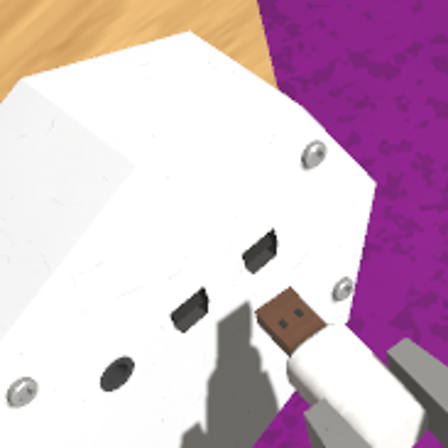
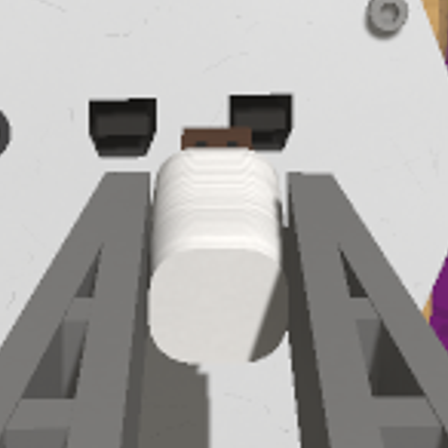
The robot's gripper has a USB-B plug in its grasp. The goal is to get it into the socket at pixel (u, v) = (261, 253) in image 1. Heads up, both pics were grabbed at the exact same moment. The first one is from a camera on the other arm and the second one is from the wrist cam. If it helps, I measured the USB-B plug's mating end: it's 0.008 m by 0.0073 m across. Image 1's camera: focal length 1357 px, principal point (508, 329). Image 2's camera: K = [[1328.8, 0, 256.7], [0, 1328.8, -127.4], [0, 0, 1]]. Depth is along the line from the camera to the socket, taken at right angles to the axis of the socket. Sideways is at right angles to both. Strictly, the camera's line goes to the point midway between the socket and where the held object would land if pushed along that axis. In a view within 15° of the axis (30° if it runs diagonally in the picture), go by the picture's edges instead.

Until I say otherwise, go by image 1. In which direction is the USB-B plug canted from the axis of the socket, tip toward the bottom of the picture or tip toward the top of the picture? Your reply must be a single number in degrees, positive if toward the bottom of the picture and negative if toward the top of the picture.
-8

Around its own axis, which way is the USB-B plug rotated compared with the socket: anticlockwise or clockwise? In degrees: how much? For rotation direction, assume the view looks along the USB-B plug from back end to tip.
0°

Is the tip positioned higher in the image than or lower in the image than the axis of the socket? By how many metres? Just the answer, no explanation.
Lower, 0.0067 m

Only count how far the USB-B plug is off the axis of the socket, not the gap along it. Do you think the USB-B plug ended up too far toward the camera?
Yes

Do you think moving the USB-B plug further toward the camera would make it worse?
Yes
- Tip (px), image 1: (274, 308)
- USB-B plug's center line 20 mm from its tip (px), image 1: (343, 381)
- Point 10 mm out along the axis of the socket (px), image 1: (298, 281)
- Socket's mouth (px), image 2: (260, 123)
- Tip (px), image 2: (216, 155)
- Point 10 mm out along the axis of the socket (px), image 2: (274, 148)
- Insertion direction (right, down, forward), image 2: [-0.16, -0.11, 0.98]
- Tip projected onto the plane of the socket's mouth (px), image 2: (205, 128)
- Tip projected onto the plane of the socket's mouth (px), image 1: (233, 277)

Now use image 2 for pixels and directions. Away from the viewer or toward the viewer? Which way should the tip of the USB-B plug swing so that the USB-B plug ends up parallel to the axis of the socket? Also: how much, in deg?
Away, 1°
